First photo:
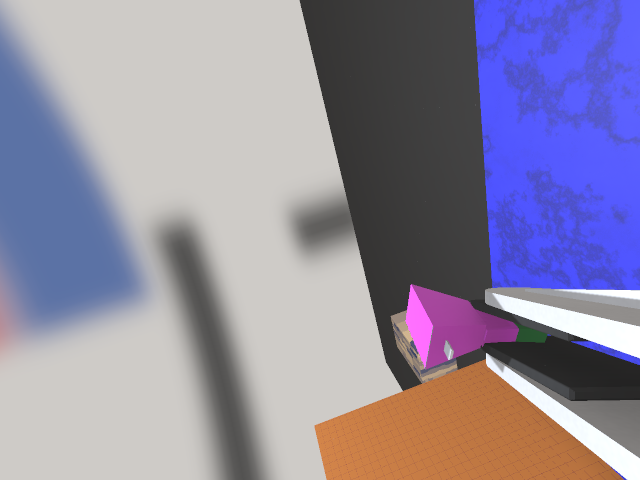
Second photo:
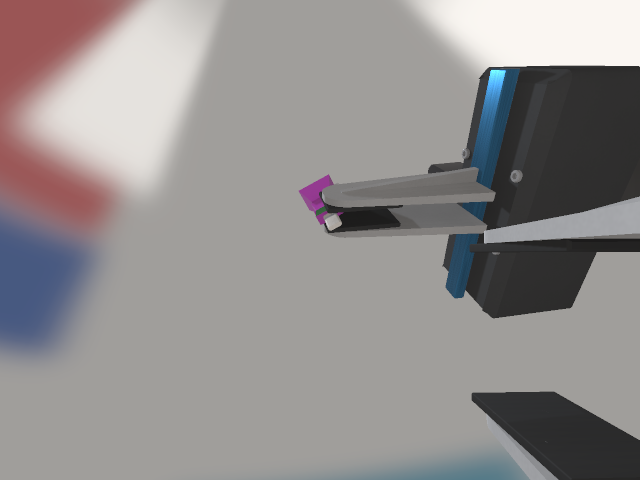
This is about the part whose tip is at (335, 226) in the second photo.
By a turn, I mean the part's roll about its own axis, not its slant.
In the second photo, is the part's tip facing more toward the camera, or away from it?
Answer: Toward

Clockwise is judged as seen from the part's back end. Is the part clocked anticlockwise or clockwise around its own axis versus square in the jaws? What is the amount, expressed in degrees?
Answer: Clockwise, 26°

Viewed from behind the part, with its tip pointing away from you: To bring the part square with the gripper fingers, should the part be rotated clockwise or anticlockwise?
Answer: Anticlockwise

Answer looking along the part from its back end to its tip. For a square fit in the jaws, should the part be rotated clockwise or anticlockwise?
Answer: Anticlockwise

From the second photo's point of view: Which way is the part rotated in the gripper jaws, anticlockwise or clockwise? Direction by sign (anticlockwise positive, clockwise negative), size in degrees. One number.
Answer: 26
